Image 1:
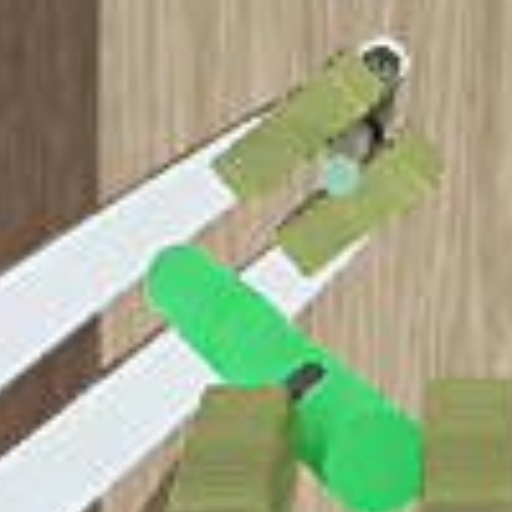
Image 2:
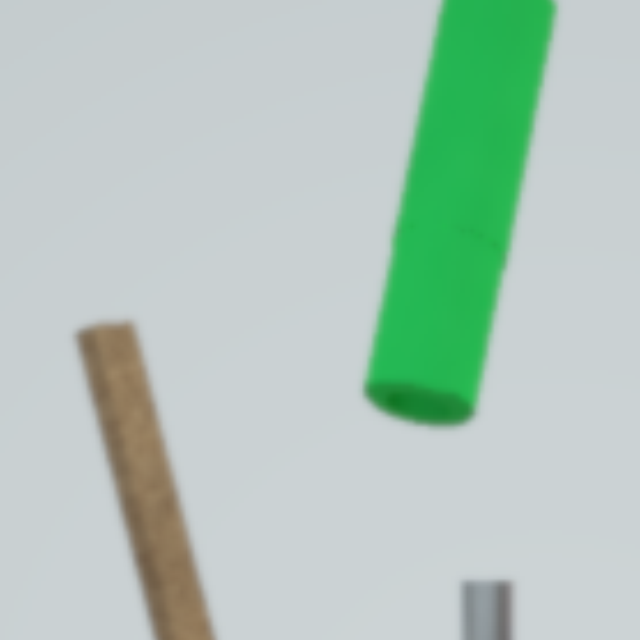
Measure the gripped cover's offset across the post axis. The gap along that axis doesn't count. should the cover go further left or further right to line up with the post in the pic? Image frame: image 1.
further right
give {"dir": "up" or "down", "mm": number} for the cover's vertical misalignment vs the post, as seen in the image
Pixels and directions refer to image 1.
{"dir": "down", "mm": 11.3}
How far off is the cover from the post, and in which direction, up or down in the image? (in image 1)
11.3 mm down
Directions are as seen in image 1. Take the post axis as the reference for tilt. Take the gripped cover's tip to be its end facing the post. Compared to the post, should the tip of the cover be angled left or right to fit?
Right.
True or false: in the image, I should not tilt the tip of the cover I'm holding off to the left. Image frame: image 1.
True
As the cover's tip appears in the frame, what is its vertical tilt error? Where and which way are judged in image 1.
Tip tilted down
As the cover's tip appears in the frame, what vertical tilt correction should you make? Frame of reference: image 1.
Tip tilted up
